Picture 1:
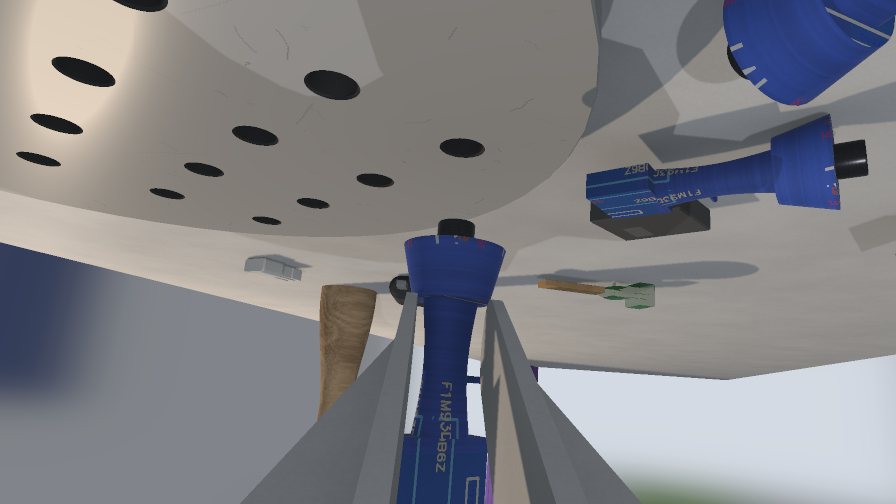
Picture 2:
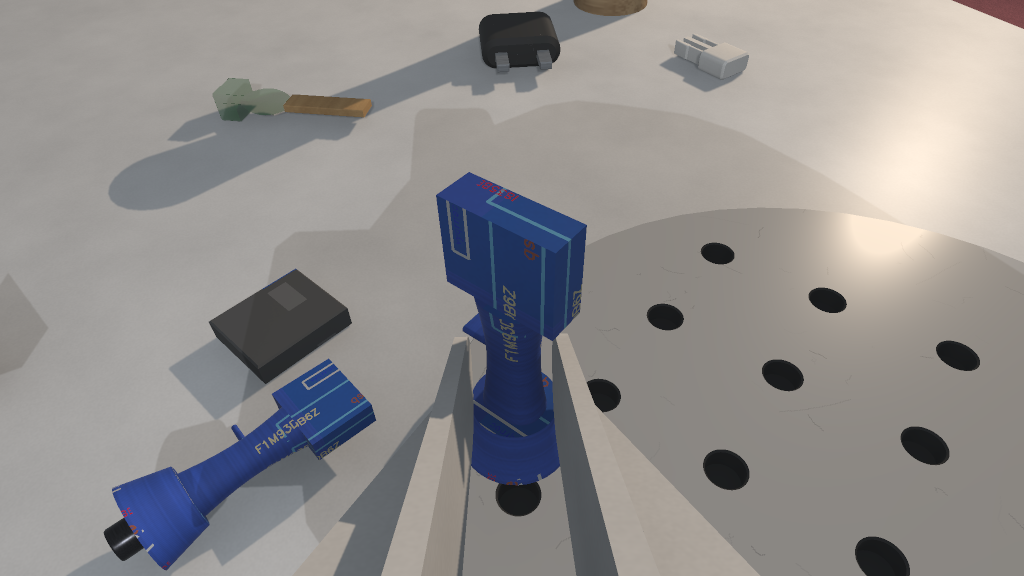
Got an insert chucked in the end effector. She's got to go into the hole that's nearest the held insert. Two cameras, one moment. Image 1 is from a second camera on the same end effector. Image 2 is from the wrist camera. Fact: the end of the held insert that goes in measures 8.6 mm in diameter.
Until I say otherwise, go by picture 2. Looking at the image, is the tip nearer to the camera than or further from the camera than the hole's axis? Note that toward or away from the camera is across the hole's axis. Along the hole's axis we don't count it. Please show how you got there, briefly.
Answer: Picture 2: tip at [516, 449], hole at [518, 494]
Picture 1: tip at [456, 223], hole at [462, 148]
Let g be the gap along the axis, d the offset away from picture 2's camera, and s the offset to the right in picture 2
s ≈ -0.2 mm
In picture 2 it looks 9.2 mm out along the axis: 0.46 g + 0.89 d = 9.2
In picture 1 it looks 17.1 mm out along the axis: 0.91 g + 0.41 d - 0.02 s = 17.1
Solving: g = 18.4 mm, d = 0.8 mm
Answer: Further
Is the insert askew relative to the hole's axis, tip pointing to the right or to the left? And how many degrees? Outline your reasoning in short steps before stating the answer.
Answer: Tip at [516, 449]
50 mm back along its center line: [511, 280]
If it were straight, that would be at [511, 280]
The difference has a component of 0.0 px to the right
At about 6.3 px/mm, that's 0.0 / 6.3 = 0.0 mm
Its rear end leans asin(0.0 / 50) = 0° that way
Answer: 0 degrees
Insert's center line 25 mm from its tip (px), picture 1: [448, 333]
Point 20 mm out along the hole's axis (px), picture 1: [455, 229]
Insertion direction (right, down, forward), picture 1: [0.08, -0.97, 0.23]
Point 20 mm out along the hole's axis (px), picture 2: [517, 448]
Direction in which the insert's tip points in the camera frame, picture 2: [0.02, 0.72, 0.70]
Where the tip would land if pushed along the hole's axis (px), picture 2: [517, 490]
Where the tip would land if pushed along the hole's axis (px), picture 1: [462, 149]
